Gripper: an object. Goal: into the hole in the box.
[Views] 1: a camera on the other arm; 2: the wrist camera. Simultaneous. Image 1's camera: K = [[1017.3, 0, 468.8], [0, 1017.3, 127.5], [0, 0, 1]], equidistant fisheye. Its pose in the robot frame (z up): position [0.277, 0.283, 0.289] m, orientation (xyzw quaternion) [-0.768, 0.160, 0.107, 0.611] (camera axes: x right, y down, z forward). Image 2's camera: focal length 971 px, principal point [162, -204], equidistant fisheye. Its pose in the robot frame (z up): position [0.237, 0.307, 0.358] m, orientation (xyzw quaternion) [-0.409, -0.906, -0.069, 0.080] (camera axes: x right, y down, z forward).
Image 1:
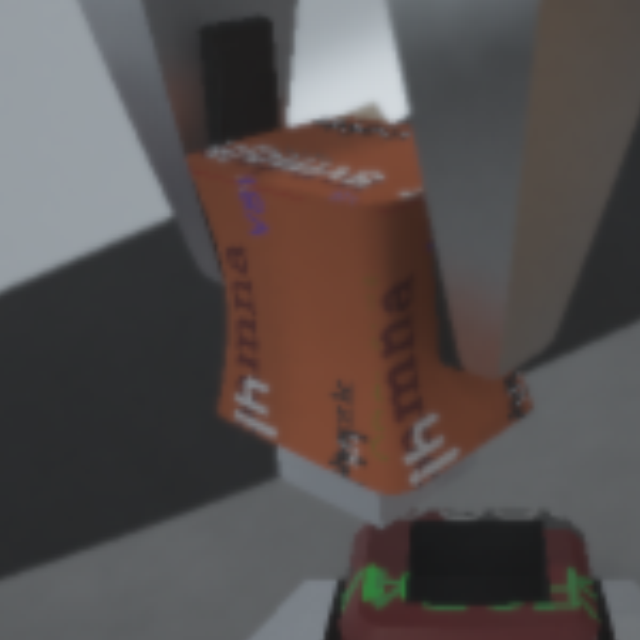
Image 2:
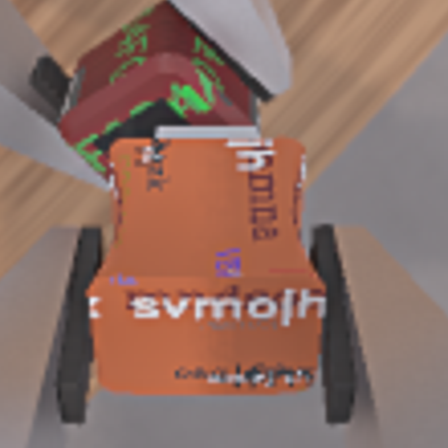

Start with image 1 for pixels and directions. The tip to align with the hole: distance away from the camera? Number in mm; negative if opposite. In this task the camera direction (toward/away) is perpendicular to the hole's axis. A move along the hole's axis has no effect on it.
-1

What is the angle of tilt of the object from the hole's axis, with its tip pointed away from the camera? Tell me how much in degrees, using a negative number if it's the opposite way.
-0.2

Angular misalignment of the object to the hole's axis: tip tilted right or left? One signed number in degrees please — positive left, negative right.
-2.1

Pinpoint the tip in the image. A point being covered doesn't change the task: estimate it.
[379, 475]

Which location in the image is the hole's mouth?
[477, 560]

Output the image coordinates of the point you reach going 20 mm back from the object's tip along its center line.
[362, 285]

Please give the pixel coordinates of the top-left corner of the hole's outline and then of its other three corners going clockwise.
[411, 520], [543, 520], [552, 604], [404, 604]

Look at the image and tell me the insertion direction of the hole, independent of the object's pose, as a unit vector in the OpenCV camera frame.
[0.00, 0.97, 0.24]

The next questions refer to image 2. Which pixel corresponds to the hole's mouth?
[157, 149]

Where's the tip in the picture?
[207, 164]

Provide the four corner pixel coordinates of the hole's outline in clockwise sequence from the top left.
[90, 141], [162, 96], [223, 156], [151, 198]

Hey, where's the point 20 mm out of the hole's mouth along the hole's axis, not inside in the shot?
[145, 241]

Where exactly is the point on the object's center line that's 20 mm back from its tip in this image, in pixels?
[207, 265]

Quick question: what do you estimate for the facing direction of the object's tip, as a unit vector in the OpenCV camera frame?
[0.04, -0.28, 0.96]

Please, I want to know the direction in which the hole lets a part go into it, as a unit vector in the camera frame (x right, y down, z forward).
[0.07, -0.30, 0.95]

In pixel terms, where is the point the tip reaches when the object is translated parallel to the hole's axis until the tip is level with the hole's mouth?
[209, 120]

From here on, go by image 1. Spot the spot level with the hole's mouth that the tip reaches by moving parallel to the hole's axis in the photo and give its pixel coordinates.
[383, 556]

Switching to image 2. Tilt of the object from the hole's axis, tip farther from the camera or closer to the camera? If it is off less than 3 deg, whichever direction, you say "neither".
neither
